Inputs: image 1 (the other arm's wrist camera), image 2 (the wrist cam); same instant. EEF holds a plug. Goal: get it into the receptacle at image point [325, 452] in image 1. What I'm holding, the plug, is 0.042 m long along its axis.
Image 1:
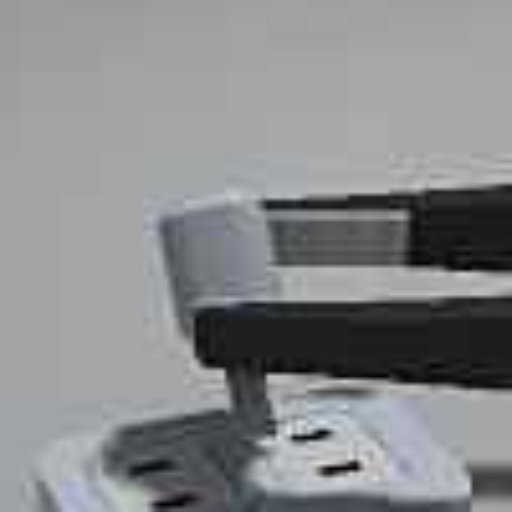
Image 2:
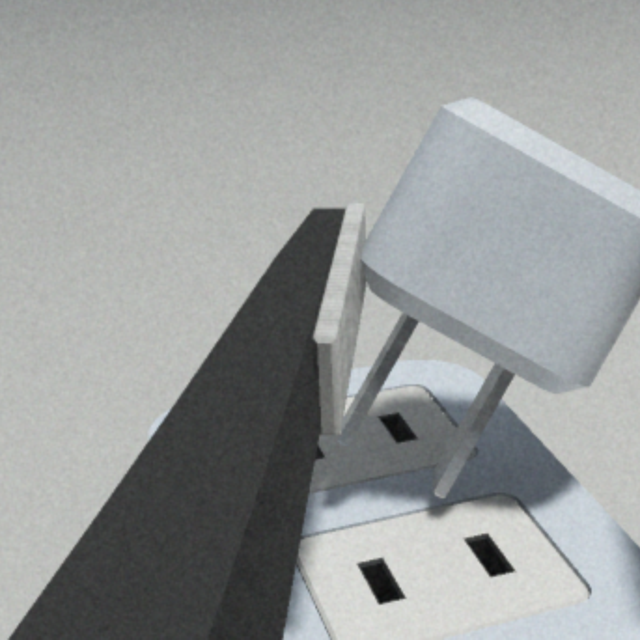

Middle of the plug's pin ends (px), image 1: [259, 439]
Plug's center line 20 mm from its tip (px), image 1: [236, 328]
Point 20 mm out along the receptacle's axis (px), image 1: [328, 354]
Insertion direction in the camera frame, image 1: [-0.03, 0.87, 0.49]
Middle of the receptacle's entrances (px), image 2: [435, 567]
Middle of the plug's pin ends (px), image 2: [389, 462]
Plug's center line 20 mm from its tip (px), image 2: [473, 315]
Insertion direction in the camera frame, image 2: [0.02, 0.96, 0.27]
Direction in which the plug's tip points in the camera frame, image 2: [-0.49, 0.87, 0.04]
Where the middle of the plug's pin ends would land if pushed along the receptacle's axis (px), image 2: [391, 506]
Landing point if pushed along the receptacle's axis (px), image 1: [259, 467]
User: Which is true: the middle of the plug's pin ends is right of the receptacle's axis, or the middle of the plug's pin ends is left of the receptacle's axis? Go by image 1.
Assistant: Left
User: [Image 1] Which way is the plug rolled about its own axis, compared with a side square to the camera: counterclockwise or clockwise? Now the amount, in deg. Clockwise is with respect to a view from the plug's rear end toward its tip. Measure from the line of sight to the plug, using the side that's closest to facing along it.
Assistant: Can't tell exactly from this view: probably between 6.0° clockwise and 24.0° counterclockwise. I'd look again from closer, or from another side.
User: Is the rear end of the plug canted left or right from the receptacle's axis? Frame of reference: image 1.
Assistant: Left
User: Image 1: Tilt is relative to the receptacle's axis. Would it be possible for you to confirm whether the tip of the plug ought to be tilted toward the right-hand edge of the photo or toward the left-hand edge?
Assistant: It ought to be tilted toward the left-hand edge.
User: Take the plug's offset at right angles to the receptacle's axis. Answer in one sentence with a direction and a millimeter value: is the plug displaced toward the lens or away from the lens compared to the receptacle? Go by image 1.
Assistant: It is displaced 5.8 mm toward the lens.
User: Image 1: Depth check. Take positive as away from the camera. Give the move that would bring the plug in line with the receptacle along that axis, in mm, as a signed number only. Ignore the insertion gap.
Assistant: +5.8
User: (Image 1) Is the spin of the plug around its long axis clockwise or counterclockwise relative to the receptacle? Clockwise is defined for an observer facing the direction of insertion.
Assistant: Clockwise
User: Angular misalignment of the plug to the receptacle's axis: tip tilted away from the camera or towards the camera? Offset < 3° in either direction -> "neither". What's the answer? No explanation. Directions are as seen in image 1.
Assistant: Towards
